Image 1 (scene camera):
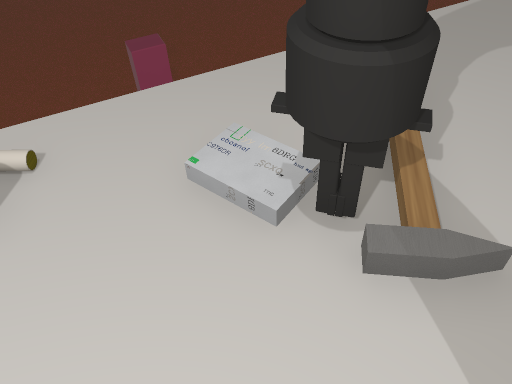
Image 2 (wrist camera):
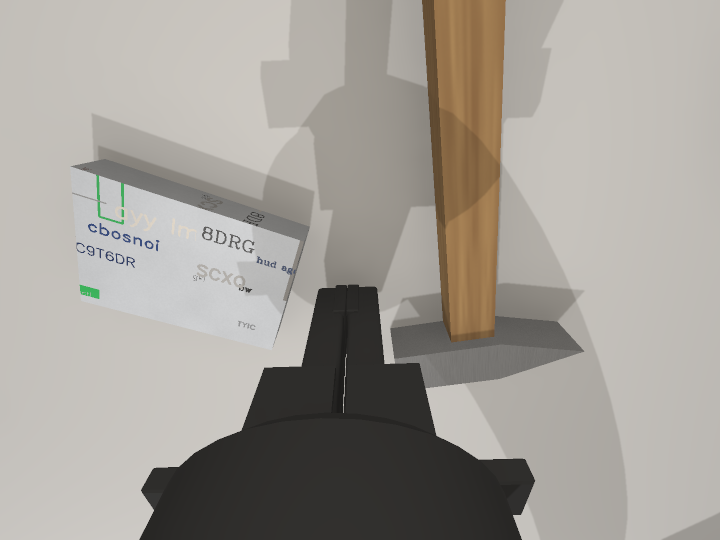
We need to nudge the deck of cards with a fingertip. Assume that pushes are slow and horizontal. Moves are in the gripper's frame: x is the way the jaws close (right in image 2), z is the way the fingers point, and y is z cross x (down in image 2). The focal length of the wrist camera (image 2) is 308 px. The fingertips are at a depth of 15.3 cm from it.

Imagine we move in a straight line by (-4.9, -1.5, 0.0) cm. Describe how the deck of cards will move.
It slides along with almost no turn.

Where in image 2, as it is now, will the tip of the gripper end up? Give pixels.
(244, 282)

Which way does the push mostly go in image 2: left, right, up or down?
left

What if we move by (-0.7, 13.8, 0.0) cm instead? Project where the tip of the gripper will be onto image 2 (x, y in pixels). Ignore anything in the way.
(349, 466)
